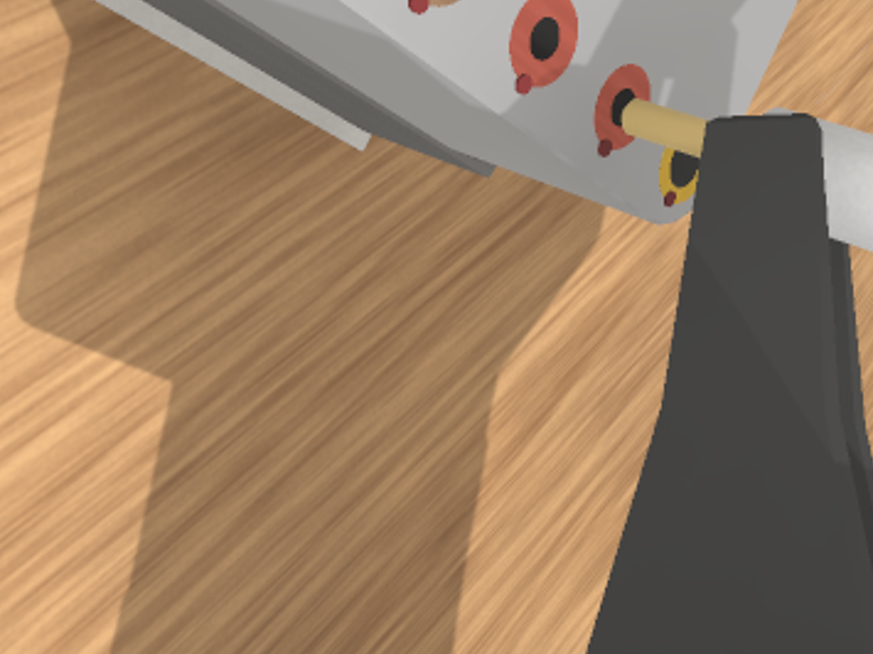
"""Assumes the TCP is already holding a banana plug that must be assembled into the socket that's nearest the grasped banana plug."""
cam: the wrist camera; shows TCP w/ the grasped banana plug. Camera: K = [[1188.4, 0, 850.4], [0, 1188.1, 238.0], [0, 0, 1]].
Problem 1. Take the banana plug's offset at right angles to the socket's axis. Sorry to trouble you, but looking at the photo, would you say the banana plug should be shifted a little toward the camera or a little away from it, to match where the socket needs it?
away
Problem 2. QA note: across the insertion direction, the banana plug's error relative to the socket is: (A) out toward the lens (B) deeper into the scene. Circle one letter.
A
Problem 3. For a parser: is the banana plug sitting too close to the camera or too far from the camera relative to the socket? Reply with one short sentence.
It is too close to the camera.
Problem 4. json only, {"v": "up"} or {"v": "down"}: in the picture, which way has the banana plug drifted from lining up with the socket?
{"v": "down"}
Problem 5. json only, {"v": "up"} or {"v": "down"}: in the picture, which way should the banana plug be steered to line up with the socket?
{"v": "up"}
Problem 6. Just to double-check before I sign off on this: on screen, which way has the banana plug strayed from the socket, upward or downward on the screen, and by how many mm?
Downward, 1 mm
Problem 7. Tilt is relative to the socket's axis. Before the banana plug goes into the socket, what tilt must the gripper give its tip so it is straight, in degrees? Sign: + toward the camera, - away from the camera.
+2°
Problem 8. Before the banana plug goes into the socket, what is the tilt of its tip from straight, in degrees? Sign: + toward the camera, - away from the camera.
-2°
